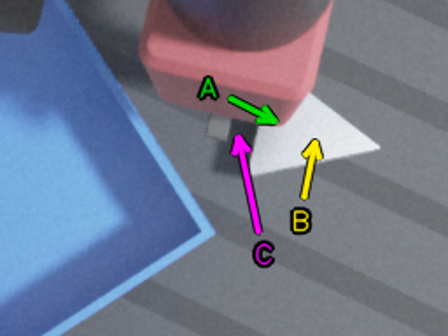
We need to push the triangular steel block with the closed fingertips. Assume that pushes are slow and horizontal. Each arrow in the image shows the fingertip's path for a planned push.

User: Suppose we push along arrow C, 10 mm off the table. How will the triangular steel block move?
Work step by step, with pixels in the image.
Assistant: The push goes from (258, 231) to (238, 138).
In the image, it goes mostly up.
The center of mass is at (297, 132).
The push's line passes left of the center of mass.
Pushing up, left of the center of mass, turns it clockwise.
Answer: It slides, and turns clockwise by about 40° (seen from above).
